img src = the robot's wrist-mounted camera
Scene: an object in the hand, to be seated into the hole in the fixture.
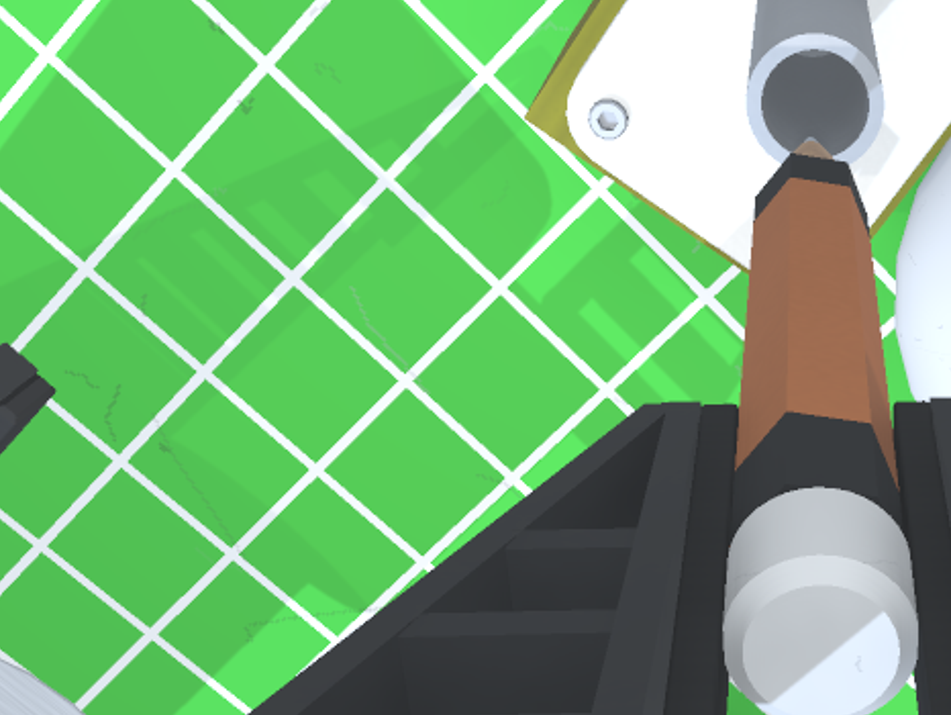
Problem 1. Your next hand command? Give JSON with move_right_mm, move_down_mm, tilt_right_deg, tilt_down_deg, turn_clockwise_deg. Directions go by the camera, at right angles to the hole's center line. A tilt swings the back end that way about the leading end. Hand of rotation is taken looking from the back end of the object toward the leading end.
{"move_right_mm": 0.6, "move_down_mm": -2.7, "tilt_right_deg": 0, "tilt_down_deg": 0, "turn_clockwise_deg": 0}
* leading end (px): (810, 142)
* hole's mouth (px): (815, 104)
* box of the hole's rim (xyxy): [761, 49, 869, 158]
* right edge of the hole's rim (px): (869, 104)
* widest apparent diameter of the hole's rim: 110 px
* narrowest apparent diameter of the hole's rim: 107 px
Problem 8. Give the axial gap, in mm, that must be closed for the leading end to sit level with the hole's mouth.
Unclear when looking along the axis: probably 0 to 16 mm. A look from the side would settle it.
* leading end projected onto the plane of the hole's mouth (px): (810, 134)
